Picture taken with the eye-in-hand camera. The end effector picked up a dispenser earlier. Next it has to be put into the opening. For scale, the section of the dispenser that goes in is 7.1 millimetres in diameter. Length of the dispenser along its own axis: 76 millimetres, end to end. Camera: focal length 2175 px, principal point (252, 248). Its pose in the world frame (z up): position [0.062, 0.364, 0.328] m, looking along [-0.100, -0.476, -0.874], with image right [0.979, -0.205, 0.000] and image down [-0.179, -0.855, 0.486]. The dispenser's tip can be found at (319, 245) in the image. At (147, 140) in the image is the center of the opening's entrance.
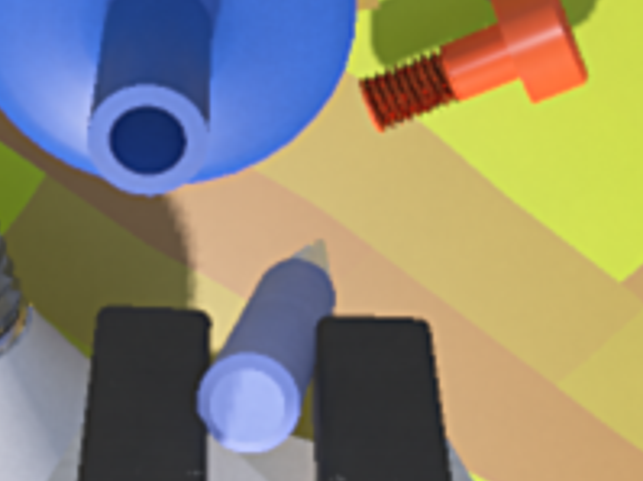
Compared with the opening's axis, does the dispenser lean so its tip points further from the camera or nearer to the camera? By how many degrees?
further, 20°

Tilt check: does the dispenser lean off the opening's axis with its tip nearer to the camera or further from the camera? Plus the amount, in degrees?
further, 20°

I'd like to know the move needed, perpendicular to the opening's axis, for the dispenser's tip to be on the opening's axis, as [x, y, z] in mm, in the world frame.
[-18.3, 7.3, 0.0]

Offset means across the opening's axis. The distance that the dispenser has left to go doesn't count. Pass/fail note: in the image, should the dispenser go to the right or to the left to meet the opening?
To the left

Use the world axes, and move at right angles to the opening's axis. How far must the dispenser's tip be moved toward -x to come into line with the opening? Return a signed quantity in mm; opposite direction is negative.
18.3

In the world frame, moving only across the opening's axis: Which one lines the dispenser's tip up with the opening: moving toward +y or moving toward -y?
+y

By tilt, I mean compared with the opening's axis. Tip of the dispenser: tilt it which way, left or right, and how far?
6° to the left

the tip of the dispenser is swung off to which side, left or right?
right

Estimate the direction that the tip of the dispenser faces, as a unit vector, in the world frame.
[0.03, -0.35, -0.94]

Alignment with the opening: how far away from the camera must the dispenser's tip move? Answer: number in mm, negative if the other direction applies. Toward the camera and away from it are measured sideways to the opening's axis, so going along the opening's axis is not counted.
-2.9

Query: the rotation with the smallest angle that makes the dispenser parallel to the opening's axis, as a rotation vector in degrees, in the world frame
[21, 2, 0]
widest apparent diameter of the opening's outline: 79 px
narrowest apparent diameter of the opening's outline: 70 px
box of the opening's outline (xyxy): [108, 105, 186, 175]
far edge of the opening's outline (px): (147, 175)
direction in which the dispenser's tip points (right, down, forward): [0.10, -0.16, 0.98]
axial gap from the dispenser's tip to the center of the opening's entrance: 18.9 mm
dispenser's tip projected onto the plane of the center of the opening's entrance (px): (315, 166)
